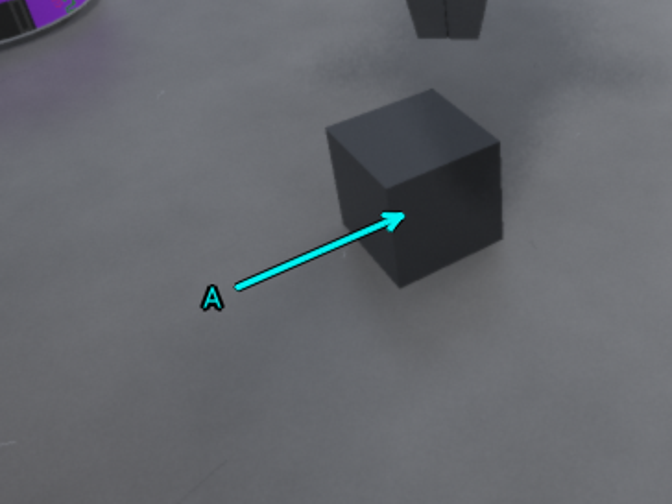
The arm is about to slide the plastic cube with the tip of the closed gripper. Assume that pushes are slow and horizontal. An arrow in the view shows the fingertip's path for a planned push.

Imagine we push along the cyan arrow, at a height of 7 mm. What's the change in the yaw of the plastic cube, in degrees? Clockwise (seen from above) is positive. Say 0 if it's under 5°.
0
